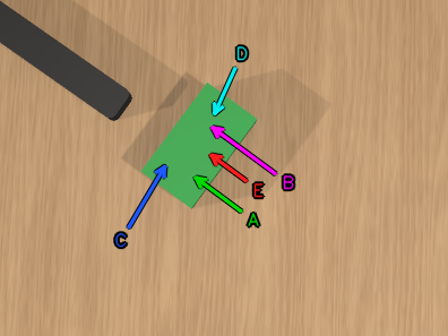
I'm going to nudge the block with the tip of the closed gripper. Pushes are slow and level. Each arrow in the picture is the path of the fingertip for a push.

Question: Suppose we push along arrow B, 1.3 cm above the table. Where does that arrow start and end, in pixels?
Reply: From (275, 173) to (212, 127)

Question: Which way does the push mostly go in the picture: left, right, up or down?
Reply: left

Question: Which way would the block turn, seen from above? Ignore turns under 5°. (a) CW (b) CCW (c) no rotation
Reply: b
